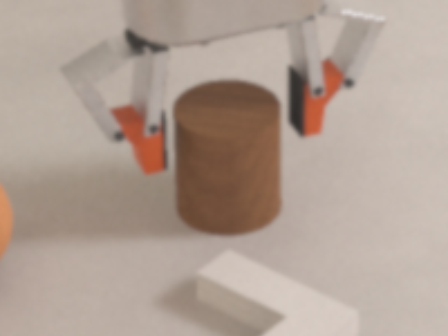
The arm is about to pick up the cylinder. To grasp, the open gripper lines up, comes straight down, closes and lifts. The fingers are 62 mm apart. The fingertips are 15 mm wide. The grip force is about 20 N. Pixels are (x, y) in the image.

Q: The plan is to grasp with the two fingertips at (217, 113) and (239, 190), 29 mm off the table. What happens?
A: It's held firmly, and lifts cleanly.
